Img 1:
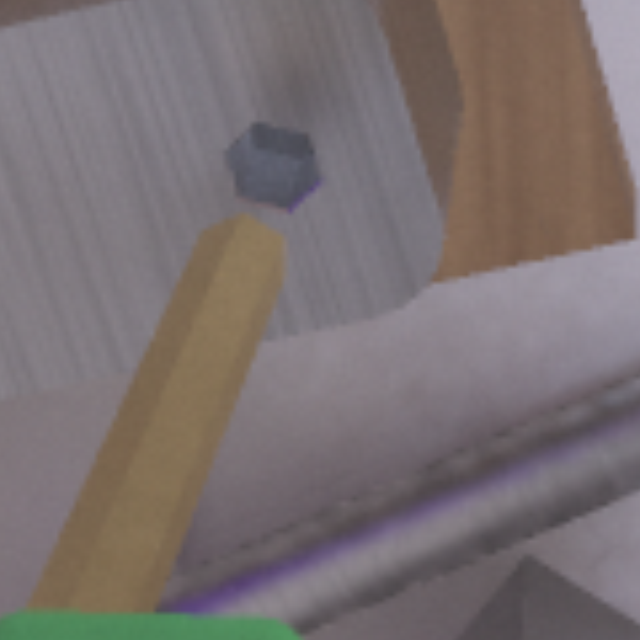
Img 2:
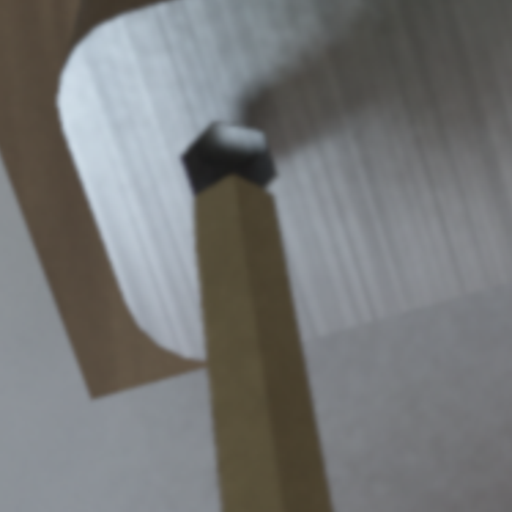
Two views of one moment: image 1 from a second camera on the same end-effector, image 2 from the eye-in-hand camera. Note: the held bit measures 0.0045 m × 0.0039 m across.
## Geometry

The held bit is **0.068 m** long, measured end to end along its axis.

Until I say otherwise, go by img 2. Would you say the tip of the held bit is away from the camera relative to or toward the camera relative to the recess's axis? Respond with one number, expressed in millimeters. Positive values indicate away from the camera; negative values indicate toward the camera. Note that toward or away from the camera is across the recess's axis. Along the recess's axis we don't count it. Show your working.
Img 2: tip at [233, 215], recess at [229, 166]
Img 1: tip at [244, 252], recess at [272, 168]
Let g be the gap along the axis, d the offset away from img 2's camera, and s the offset to the right in img 2
s ≈ 0.3 mm
In img 2 it looks 2.3 mm out along the axis: 0.37 g + 0.93 d = 2.3
In img 1 it looks 4.1 mm out along the axis: 0.49 g - 0.85 d + 0.19 s = 4.1
Solving: g = 7.4 mm, d = -0.5 mm
=> -0.5
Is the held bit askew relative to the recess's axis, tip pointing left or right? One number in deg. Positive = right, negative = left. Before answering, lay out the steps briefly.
Tip at [233, 215]
20 mm back along its center line: [261, 413]
If it were straight, that would be at [229, 408]
The difference has a component of 32.4 px right
At about 24.88 px/mm, that's 32.4 / 24.88 = 1.3 mm
Its tail end leans asin(1.3 / 20) = 4° that way, so its tip points left
=> -4
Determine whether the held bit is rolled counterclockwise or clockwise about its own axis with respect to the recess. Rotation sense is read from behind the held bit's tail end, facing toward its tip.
Clockwise
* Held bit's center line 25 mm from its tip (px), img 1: [104, 578]
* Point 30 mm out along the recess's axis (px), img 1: [166, 538]
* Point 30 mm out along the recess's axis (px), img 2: [221, 448]
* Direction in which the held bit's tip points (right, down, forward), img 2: [-0.08, -0.36, 0.93]
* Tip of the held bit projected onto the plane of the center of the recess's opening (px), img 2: [234, 158]
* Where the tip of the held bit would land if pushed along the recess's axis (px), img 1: [266, 175]
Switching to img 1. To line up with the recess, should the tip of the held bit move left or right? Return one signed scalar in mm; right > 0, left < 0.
0.2
